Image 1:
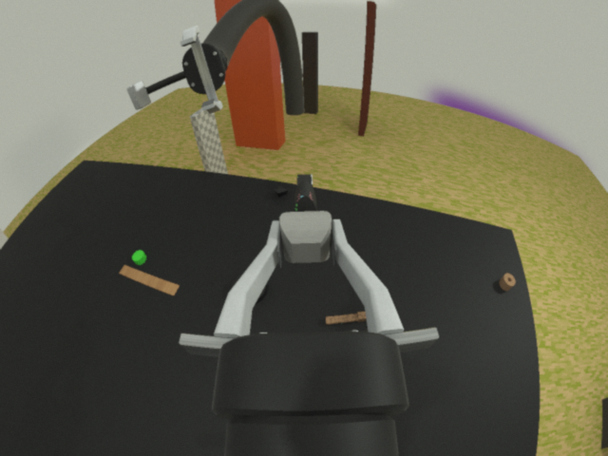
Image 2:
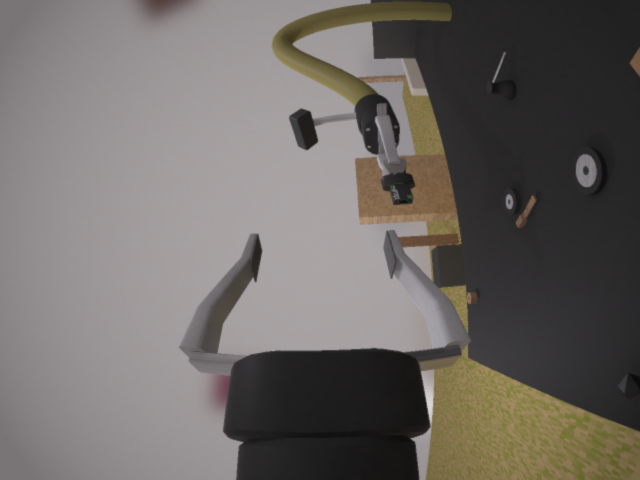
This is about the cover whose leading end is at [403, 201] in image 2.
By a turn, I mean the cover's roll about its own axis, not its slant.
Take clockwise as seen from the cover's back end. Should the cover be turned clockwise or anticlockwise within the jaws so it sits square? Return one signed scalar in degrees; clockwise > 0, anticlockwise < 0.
0

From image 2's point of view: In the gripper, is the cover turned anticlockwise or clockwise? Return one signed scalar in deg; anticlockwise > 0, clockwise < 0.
0

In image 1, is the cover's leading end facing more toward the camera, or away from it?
Away
